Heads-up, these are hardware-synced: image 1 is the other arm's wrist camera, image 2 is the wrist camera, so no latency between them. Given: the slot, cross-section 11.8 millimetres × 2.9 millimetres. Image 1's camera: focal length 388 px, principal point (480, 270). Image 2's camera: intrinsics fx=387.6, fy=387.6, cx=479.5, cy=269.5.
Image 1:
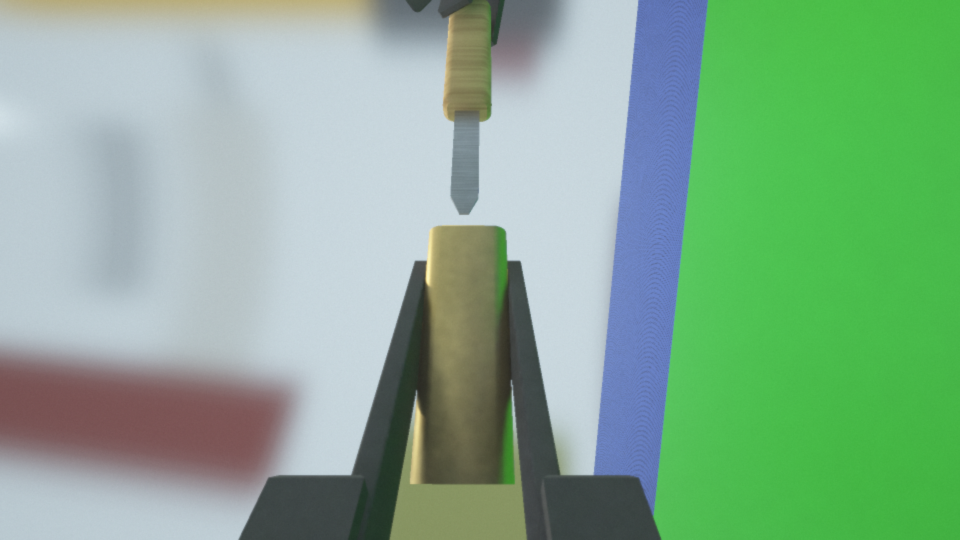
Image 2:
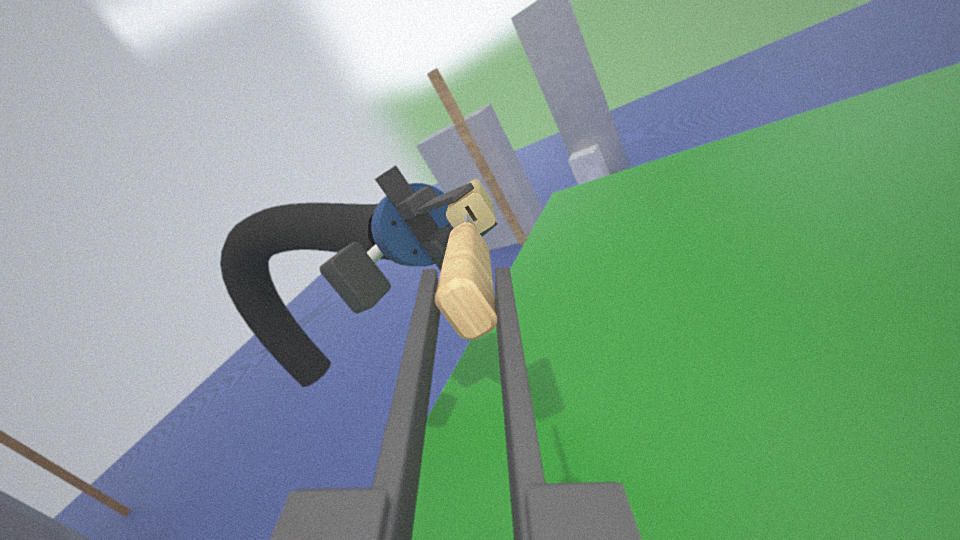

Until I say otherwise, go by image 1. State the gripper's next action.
It's lined up and straight, so slide it straight in.
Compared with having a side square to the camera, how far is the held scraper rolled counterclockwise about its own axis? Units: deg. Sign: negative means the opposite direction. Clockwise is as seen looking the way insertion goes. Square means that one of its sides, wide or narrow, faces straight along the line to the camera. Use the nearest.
-3.3
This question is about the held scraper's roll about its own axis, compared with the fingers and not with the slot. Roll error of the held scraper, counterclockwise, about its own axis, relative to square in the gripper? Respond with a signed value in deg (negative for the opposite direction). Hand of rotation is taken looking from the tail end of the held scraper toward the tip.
31.4
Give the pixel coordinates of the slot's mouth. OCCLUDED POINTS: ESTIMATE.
(463, 249)
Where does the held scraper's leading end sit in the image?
(463, 214)
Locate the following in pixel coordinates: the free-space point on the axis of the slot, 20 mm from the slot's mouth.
(464, 204)
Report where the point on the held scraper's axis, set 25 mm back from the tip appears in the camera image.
(465, 163)
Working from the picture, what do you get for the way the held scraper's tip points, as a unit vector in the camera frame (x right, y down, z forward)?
[-0.01, 0.88, -0.47]
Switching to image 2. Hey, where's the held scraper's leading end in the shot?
(470, 218)
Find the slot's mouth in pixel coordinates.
(471, 213)
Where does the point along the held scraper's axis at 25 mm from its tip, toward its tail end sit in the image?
(470, 228)
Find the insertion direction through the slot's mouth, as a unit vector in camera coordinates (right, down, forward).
[-0.01, -0.34, 0.94]
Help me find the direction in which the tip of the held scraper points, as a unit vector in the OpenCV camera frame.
[-0.01, -0.35, 0.94]
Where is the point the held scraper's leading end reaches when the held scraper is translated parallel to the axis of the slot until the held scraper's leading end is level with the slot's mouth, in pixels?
(471, 213)
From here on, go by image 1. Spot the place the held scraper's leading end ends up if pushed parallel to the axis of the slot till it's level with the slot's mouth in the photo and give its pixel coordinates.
(462, 249)
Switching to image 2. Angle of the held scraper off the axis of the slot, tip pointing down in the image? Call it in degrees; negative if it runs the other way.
-0.2
